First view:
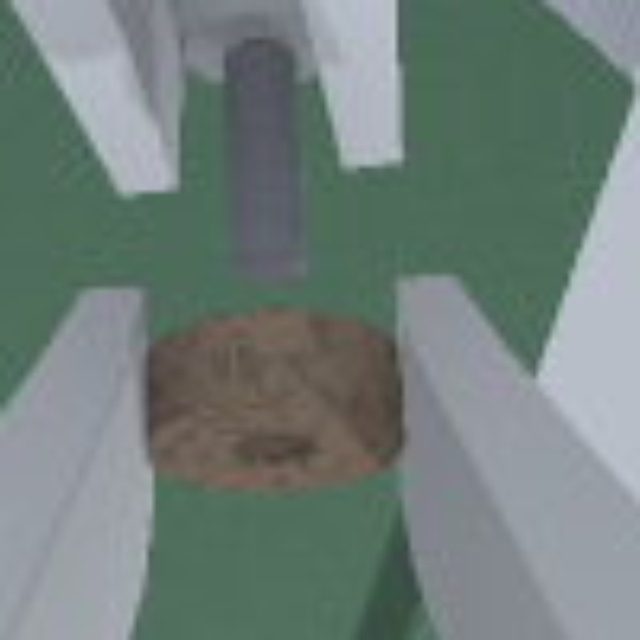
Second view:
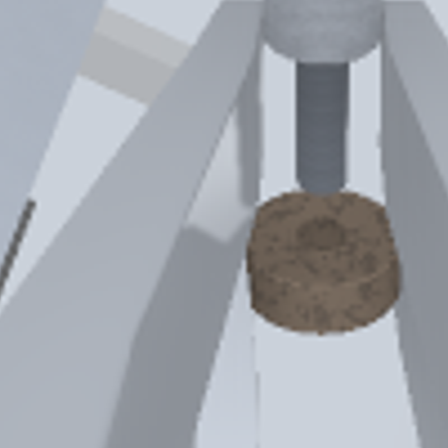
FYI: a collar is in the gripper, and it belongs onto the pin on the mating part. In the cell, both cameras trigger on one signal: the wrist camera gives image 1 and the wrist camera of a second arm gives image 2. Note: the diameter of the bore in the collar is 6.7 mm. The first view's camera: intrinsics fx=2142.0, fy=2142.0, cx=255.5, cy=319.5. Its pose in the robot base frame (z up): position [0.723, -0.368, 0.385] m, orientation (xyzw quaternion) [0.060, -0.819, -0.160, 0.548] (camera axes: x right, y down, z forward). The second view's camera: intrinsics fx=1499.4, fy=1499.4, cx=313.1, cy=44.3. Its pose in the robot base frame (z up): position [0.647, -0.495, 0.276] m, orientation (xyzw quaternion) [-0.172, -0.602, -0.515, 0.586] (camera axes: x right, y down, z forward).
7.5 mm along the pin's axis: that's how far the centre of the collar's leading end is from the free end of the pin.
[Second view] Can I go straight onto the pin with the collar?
Yes. It's lined up and straight, so push it straight on.
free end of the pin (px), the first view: (268,274)
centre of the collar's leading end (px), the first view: (271,360)
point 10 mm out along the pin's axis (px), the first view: (272,389)
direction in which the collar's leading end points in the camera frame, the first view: [-0.03, -0.91, 0.41]
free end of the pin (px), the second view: (321,185)
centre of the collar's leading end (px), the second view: (321,234)
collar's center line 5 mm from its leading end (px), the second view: (321,265)
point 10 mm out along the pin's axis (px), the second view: (321,250)
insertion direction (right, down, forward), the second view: [0.00, -0.86, -0.51]
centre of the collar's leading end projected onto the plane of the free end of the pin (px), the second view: (321,185)
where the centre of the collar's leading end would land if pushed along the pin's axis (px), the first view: (268,274)

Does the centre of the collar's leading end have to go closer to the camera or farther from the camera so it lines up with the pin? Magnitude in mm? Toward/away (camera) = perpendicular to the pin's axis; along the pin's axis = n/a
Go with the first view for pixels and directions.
0.0 mm
